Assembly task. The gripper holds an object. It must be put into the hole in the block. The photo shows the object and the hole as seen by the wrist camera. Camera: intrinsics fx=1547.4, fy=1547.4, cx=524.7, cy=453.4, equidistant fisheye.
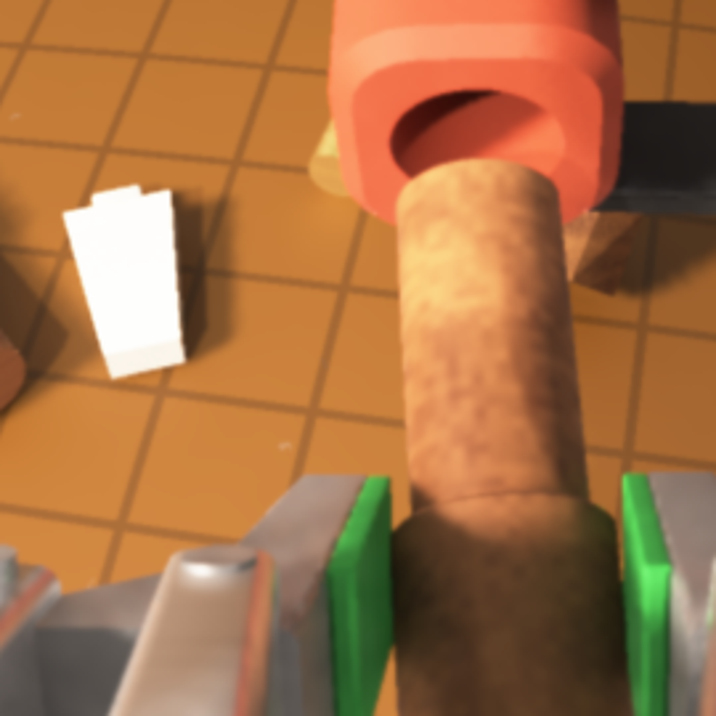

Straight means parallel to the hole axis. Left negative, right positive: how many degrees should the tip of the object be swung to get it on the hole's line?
3°
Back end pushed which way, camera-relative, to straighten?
Toward the camera.
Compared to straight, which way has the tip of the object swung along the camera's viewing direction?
Toward the camera
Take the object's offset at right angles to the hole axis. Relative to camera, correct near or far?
Far
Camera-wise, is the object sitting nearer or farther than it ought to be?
nearer
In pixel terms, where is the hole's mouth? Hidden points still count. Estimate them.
[476, 145]
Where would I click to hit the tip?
[478, 204]
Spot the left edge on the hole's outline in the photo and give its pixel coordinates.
[389, 146]
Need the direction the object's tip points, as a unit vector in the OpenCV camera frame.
[-0.08, -0.92, 0.39]
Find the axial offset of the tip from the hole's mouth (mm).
9
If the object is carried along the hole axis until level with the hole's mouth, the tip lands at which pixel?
[478, 126]
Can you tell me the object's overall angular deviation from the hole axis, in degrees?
5
